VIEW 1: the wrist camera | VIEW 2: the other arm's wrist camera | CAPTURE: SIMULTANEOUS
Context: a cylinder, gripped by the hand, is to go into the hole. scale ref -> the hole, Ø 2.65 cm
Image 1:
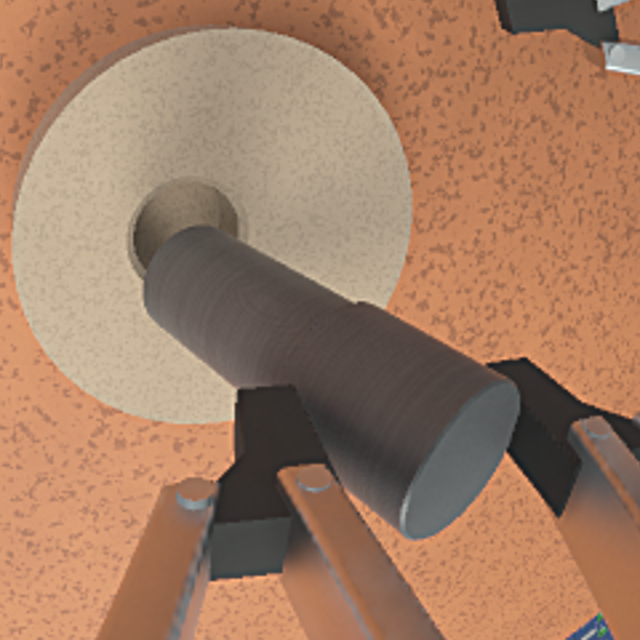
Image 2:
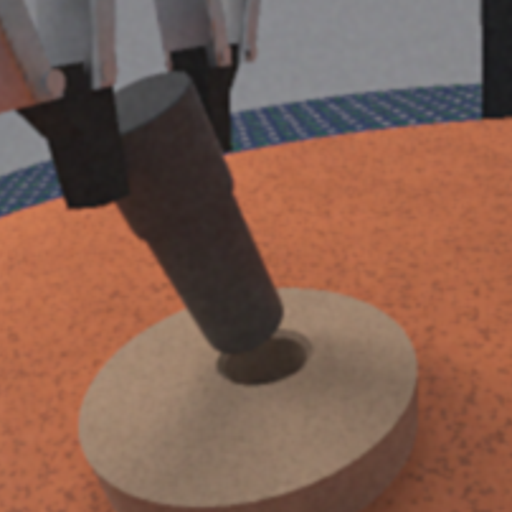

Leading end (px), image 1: (192, 279)
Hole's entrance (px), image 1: (189, 237)
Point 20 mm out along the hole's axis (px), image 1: (212, 269)
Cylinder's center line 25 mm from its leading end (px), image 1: (260, 325)
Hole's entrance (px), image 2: (264, 355)
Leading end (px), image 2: (243, 319)
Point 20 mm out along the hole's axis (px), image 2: (252, 299)
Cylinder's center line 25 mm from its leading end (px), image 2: (213, 262)
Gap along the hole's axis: 11.1 mm
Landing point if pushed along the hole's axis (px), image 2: (250, 349)
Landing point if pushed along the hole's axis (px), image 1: (180, 261)

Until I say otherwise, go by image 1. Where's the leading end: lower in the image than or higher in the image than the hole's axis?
Lower

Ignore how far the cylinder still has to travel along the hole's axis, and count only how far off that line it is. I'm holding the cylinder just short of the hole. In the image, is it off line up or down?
down

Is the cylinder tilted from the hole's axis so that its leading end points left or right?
Left

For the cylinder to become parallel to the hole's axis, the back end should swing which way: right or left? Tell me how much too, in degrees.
19° left
